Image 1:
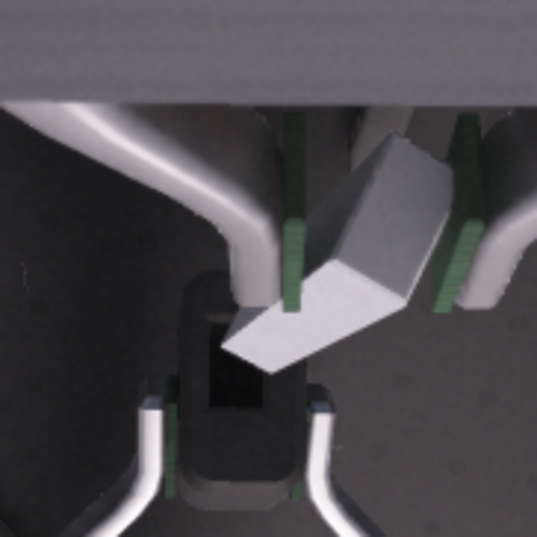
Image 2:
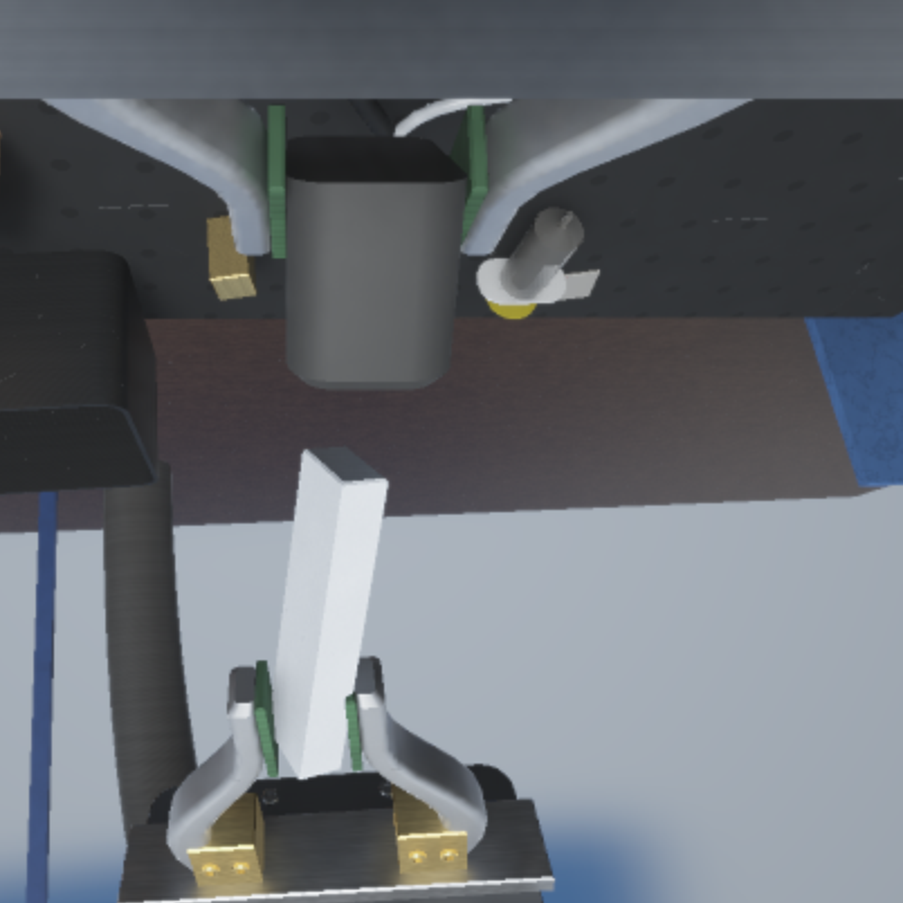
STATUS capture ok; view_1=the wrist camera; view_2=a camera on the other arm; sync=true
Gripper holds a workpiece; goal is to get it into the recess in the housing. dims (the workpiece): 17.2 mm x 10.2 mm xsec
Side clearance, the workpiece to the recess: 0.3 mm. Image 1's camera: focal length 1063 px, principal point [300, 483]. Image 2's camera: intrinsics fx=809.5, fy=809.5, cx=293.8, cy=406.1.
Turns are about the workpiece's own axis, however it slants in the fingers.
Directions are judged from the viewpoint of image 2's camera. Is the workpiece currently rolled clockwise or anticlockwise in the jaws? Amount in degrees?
anticlockwise, 27°
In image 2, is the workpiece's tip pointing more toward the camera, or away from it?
toward
